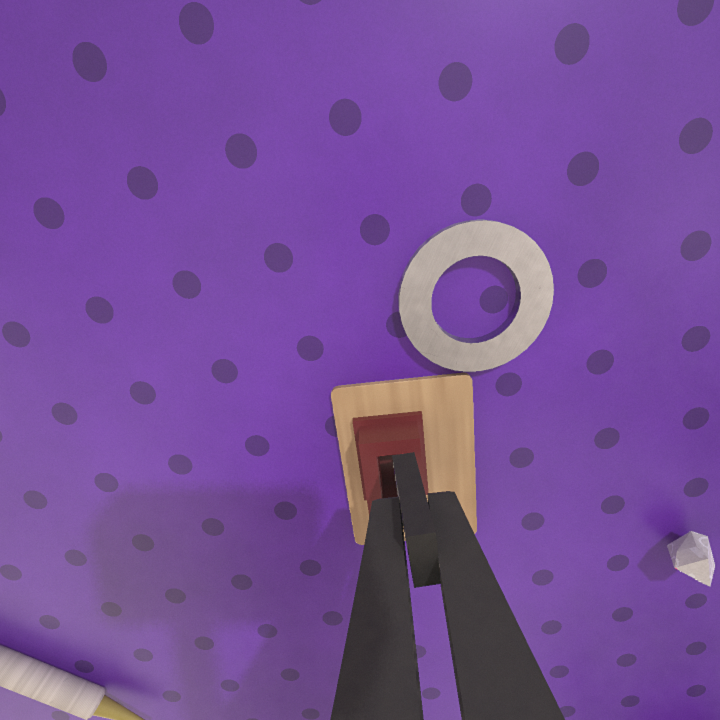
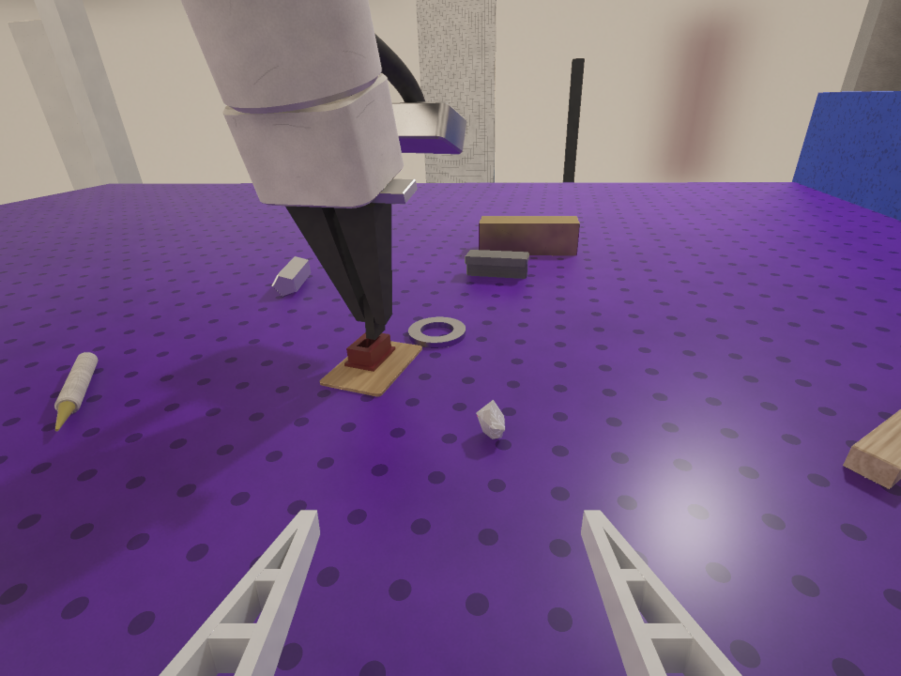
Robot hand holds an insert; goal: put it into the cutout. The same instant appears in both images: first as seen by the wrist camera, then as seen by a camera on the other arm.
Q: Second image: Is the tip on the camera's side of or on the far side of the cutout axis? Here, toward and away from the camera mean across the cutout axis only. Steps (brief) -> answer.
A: The second image: tip at (375, 333), cutout at (368, 341)
The first image: tip at (406, 475), cutout at (393, 479)
Let g be the gap along the axis, d the offset away from the second image's camera, and s the offset to the right in the second image
s ≈ 5.3 mm
In the second image it looks 4.1 mm out along the axis: 0.89 g + 0.45 d = 4.1
In the first image it looks -0.7 mm out along the axis: 0.6 g - 0.66 d - 0.46 s = -0.7
Solving: g = 4.1 mm, d = 1.1 mm
Final answer: Far side
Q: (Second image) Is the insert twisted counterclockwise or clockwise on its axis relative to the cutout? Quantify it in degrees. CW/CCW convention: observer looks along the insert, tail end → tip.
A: Counterclockwise, 2°
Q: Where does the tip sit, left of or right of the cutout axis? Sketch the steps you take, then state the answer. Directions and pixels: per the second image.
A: Tip at (375, 333), cutout at (368, 341)
Gap along the axis ≈ 4.1 mm
Pushed straight in, it lands at (376, 339)
Its miss has a component of 8.0 px right
Scale that way ≈ 1.52 px/mm
Offset = 8.0 / 1.52 = 5.3 mm
Final answer: Right
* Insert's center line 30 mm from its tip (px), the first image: (423, 555)
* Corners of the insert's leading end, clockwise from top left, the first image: (391, 455), (414, 452), (419, 495), (398, 498)
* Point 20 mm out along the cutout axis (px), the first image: (397, 526)
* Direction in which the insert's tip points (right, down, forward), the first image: [-0.05, -0.37, 0.93]
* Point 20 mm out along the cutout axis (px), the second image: (365, 313)
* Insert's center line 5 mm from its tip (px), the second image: (375, 327)
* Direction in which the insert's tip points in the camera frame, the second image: [-0.02, 0.88, 0.48]
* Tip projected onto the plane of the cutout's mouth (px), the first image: (405, 467)
